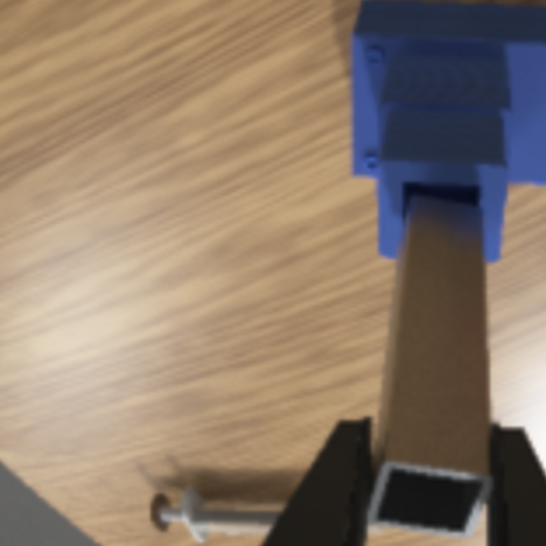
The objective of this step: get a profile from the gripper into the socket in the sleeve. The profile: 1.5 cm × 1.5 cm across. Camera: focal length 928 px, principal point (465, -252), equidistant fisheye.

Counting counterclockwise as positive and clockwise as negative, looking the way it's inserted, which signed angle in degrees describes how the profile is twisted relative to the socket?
-10°
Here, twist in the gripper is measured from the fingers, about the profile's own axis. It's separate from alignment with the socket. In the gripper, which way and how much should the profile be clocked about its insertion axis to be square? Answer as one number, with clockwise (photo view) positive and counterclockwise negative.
-10°
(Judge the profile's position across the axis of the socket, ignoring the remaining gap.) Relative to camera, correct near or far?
Near
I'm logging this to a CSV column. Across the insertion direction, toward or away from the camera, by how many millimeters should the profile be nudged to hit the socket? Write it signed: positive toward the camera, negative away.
1.8
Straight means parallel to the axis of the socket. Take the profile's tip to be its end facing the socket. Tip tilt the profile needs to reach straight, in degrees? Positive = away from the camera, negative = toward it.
-4°
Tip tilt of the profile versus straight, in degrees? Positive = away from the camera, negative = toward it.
+4°
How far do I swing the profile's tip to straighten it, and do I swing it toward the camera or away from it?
4°, toward the camera
